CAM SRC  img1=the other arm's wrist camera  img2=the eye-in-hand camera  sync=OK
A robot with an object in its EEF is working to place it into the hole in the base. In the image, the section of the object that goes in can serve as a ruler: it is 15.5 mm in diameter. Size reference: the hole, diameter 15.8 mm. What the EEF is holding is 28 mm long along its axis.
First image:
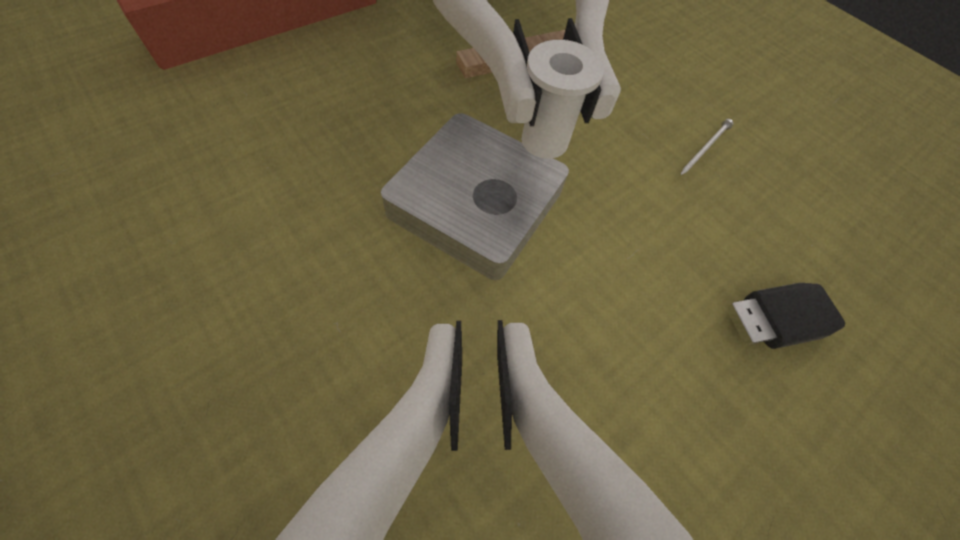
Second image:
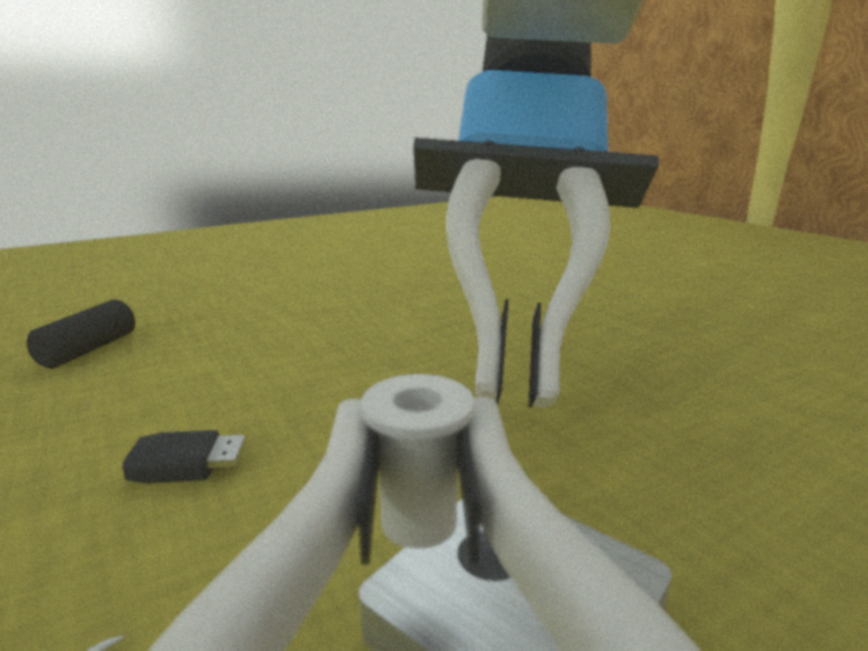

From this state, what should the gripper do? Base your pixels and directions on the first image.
Move the object 12.5 mm to the left and 13.6 mm nearer to the camera. Then slide it straight in.
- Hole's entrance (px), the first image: (494, 196)
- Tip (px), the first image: (544, 140)
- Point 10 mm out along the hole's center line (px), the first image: (498, 177)
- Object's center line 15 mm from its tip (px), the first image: (555, 104)
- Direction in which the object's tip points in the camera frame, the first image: [-0.07, 0.48, 0.88]
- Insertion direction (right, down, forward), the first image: [-0.07, 0.48, 0.88]
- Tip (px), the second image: (419, 521)
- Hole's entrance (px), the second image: (490, 554)
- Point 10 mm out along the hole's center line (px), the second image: (492, 519)
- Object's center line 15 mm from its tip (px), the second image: (418, 459)
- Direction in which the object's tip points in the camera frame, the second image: [0.01, 0.93, 0.37]
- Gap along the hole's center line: 17.0 mm
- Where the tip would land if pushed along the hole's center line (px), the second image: (420, 584)
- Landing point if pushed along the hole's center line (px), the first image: (535, 175)
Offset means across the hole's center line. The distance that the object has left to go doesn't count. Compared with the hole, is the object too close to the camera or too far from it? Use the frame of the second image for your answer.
Too close
